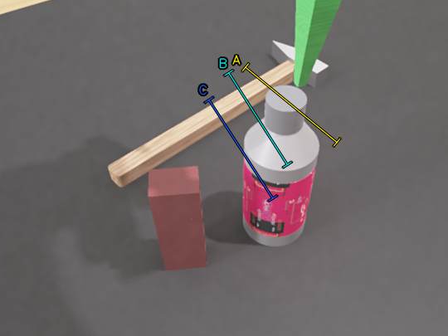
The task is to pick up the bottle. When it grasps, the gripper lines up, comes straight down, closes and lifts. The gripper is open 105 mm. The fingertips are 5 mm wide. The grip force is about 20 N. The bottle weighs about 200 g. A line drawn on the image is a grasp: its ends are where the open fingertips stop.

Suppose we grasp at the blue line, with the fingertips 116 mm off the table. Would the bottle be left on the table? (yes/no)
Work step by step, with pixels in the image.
Open fingertips: [209, 99] and [272, 198]
Way in: clear.
Between the pads: nothing. They close 19 mm to the side of it.
Answer: yes
